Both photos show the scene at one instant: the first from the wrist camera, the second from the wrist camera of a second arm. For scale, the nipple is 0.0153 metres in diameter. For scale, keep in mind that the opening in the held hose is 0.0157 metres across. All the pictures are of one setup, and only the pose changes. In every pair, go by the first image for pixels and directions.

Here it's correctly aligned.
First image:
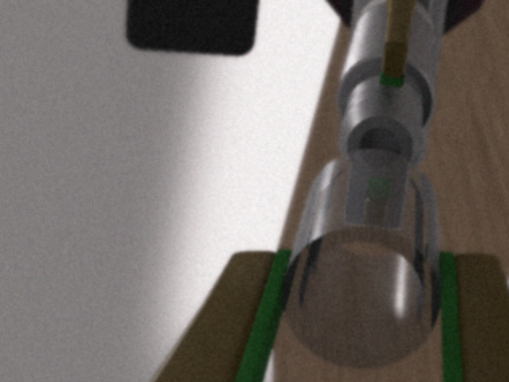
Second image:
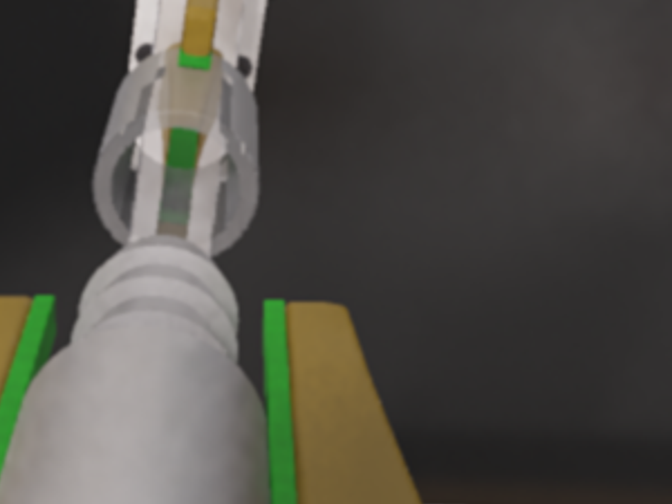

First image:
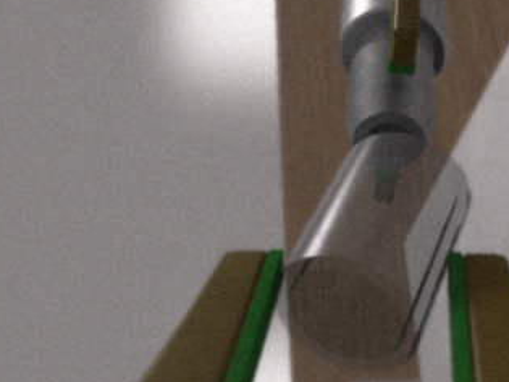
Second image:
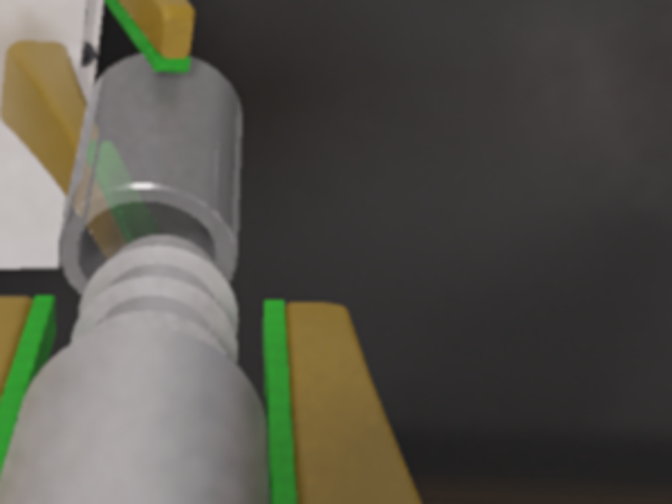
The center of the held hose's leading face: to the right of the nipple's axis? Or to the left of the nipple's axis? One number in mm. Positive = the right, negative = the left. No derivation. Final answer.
+3
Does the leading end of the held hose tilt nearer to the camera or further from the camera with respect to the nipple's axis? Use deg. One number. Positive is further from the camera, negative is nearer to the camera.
+1
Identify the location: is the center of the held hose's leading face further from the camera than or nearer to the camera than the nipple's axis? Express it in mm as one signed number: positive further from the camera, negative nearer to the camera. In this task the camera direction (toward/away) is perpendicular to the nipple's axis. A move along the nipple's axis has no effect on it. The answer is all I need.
-2
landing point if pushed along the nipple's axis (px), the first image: [407, 131]
